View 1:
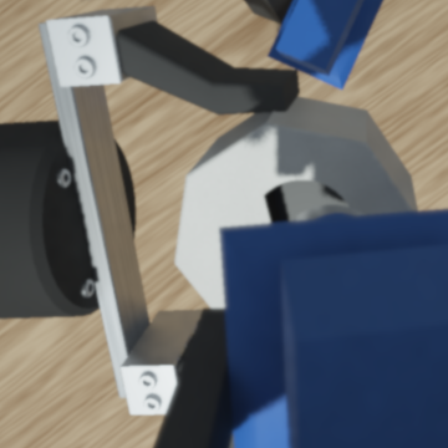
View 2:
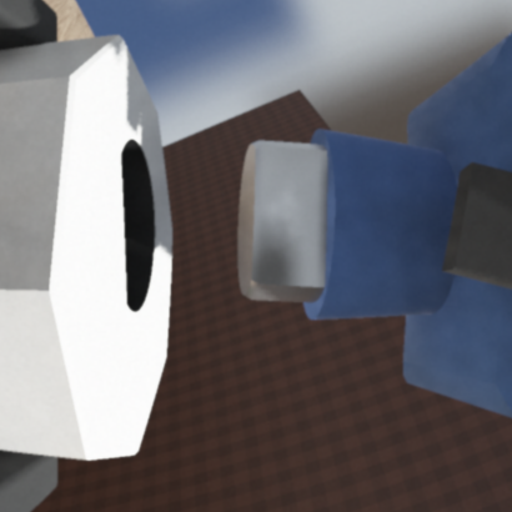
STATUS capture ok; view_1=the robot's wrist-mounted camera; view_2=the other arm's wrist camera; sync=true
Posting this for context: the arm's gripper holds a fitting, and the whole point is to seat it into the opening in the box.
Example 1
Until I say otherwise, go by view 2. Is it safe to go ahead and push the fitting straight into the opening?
No. Tilt the fitting's rear end 4° up in the image and 12° closer to the camera, pivoting on its tip. Turn it 11° counterclockwise, as seen from its rear end. Shift the fitting 1 mm down in the image and 7 mm closer to the camera. Then slide it straight in.
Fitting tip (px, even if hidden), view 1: (327, 252)
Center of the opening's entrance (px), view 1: (303, 228)
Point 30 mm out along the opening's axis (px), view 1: (288, 288)
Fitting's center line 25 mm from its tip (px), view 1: (346, 315)
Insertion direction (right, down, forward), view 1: [0.01, -0.28, 0.96]
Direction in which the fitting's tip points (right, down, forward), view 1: [-0.20, -0.31, 0.93]
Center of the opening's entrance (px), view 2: (136, 225)
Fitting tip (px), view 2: (247, 219)
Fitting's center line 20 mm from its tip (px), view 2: (366, 226)
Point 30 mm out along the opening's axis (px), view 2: (335, 222)
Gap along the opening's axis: 16 mm
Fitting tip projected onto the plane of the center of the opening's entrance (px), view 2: (147, 221)
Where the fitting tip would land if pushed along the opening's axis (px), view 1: (331, 223)

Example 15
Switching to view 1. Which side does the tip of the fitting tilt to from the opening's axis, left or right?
Left

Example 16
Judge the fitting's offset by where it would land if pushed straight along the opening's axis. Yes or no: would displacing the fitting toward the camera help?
No

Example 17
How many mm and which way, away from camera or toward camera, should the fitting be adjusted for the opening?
3 mm away from the camera.

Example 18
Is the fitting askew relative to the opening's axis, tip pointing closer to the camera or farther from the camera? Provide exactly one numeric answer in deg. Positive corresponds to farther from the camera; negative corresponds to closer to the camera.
0

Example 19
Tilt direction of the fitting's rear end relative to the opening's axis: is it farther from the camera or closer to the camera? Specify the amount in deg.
0°

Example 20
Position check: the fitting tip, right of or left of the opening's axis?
Right
